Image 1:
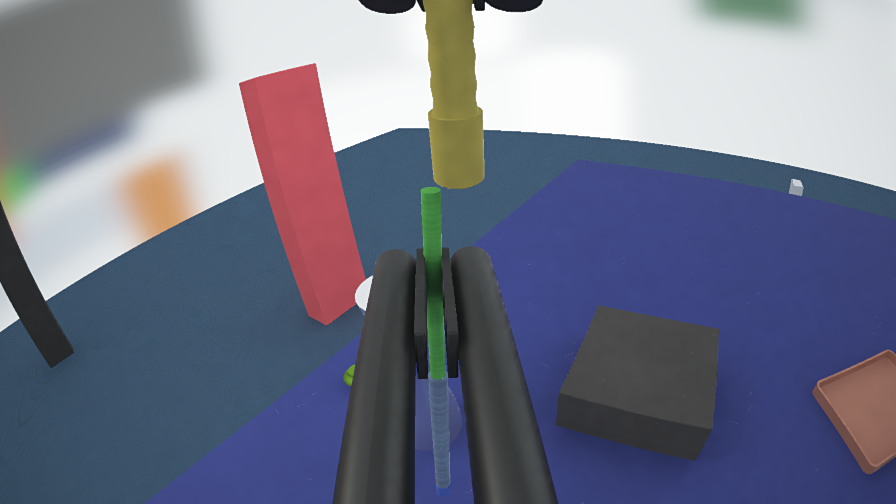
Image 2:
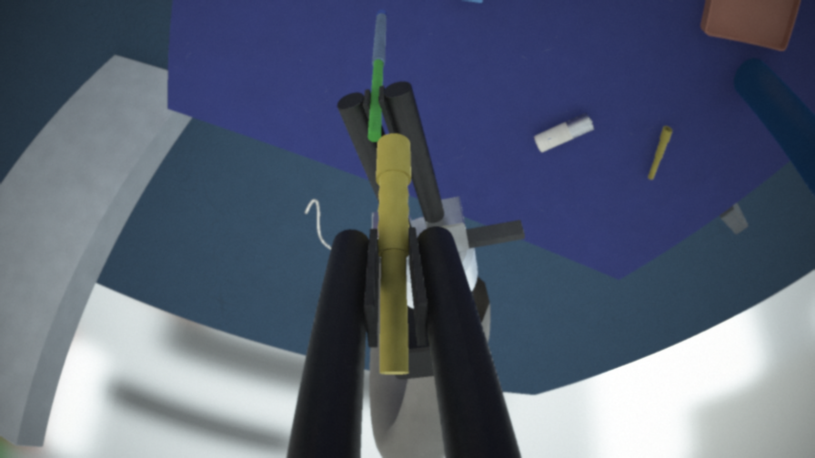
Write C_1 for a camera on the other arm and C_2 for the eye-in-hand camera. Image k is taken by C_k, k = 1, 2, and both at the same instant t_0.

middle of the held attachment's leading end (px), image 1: (459, 177)
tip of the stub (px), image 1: (430, 190)
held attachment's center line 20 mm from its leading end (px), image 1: (454, 102)
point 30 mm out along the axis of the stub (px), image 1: (427, 76)
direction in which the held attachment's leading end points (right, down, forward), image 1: [0.06, 0.79, 0.61]
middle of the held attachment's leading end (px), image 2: (393, 144)
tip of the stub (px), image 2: (374, 136)
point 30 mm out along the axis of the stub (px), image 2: (372, 189)
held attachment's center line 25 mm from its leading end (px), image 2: (393, 195)
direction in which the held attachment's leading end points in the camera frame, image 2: [-0.02, -0.88, 0.48]
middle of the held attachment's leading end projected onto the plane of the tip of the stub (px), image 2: (393, 137)
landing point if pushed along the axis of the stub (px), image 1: (459, 192)

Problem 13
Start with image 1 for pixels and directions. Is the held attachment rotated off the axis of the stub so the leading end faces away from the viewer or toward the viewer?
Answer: away

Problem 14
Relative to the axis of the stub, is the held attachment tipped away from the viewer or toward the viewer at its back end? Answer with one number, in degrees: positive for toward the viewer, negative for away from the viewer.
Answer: 9.2

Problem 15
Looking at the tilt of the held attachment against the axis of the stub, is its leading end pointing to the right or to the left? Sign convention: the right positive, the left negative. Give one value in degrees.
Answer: 2.9

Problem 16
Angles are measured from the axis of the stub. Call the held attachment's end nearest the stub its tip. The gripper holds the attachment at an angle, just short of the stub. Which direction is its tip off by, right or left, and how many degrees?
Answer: Right, 2.9 degrees

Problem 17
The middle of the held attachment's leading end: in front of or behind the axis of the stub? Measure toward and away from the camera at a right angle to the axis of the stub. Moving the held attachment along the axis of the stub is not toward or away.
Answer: in front

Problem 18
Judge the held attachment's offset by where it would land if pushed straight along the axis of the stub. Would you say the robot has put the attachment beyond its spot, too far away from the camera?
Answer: No

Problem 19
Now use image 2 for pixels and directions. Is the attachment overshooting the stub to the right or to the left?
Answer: right
